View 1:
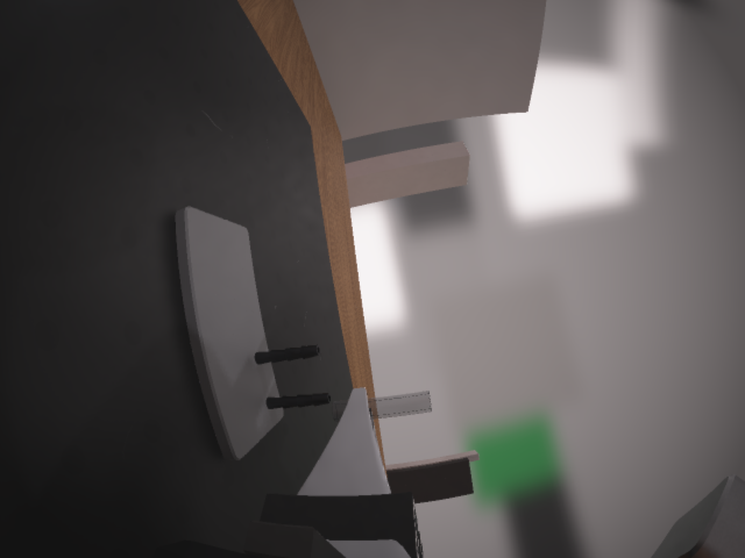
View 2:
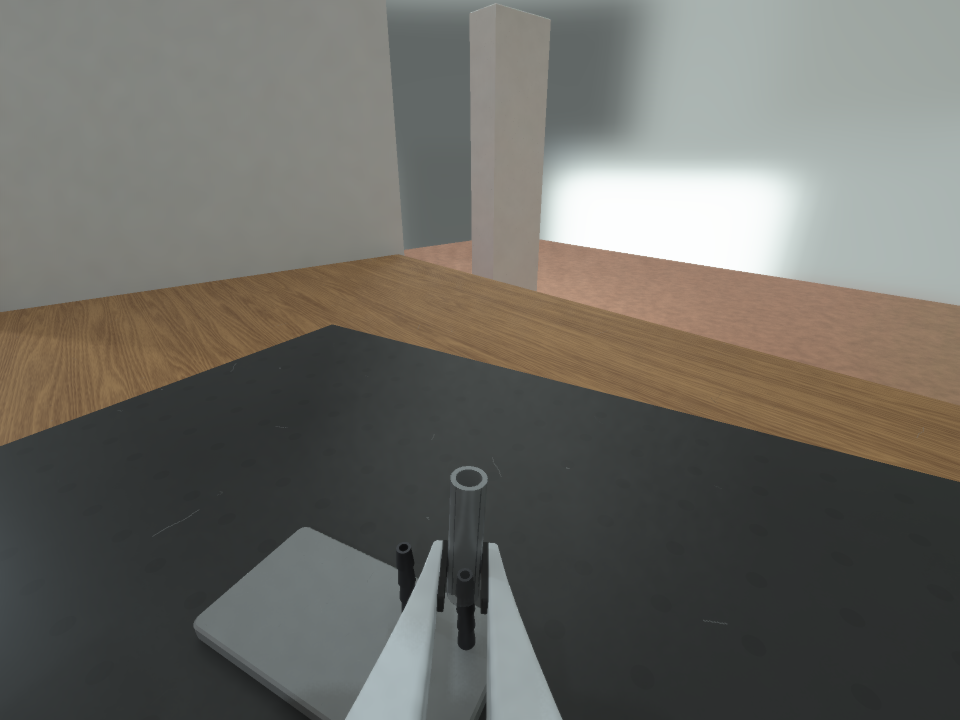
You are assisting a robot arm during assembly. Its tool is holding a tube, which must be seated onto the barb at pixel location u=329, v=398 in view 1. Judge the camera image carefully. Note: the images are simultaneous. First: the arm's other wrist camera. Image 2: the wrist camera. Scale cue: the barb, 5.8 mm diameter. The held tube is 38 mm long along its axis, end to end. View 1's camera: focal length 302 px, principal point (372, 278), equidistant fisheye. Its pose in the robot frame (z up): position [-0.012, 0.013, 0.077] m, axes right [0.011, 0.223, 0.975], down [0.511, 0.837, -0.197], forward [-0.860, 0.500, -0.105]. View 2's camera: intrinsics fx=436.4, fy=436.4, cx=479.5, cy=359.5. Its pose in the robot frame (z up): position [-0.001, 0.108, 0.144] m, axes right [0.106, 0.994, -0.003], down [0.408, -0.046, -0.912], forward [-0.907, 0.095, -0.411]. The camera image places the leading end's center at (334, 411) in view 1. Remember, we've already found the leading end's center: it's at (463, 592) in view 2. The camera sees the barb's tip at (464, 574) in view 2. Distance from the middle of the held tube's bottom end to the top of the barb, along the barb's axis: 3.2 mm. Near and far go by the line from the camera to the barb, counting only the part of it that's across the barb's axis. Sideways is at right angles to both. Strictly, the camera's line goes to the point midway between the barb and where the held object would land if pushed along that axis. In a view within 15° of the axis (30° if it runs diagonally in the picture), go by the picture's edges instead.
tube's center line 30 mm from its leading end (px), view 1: (408, 404)
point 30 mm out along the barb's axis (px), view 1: (399, 388)
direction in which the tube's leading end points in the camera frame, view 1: [-0.99, 0.15, 0.08]
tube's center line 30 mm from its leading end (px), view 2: (467, 506)
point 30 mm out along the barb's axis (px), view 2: (463, 492)
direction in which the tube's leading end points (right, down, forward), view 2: [-0.05, 0.91, 0.41]
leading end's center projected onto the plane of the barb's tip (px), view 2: (463, 601)
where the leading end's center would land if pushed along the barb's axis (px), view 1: (327, 412)

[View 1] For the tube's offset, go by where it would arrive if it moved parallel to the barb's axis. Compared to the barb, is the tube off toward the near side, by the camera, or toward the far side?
Toward the near side, 6 mm.

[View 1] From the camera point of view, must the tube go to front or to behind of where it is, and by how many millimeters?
To behind, 6 mm

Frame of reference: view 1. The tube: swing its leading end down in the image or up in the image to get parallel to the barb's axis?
down

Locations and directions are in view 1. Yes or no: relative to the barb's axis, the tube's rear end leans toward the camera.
no
